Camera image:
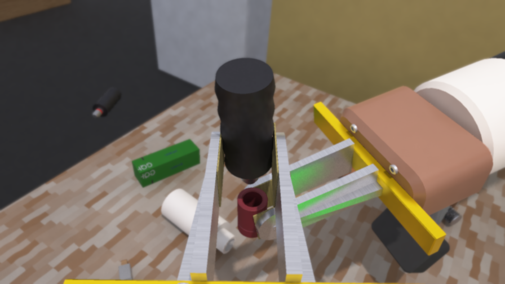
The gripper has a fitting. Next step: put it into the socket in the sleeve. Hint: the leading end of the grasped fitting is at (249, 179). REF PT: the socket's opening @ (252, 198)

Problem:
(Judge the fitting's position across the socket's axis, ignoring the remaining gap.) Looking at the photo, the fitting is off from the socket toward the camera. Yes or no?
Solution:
No
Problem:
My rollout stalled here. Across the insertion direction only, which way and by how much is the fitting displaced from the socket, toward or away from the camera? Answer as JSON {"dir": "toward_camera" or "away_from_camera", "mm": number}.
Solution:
{"dir": "away_from_camera", "mm": 4.5}
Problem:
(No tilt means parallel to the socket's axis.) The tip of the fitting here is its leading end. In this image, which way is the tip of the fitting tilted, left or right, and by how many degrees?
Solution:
Right, 3 degrees
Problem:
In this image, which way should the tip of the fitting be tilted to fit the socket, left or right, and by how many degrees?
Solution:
Left, 3 degrees
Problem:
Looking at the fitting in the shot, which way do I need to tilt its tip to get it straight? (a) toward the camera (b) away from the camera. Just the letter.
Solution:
a
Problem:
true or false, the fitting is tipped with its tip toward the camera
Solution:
false
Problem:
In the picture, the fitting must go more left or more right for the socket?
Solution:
More right
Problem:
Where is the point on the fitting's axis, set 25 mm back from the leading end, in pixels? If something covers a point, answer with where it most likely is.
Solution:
(248, 145)
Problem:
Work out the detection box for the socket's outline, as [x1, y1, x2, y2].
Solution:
[242, 190, 262, 206]
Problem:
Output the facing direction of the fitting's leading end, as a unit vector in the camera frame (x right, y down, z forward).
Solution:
[0.04, 0.66, 0.75]
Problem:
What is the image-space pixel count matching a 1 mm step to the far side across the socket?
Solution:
1.6
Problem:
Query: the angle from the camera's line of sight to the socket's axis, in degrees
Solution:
40
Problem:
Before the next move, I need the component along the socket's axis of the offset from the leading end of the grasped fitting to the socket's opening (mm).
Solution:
9.1
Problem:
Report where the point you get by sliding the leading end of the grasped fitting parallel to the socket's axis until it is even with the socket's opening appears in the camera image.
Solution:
(249, 191)
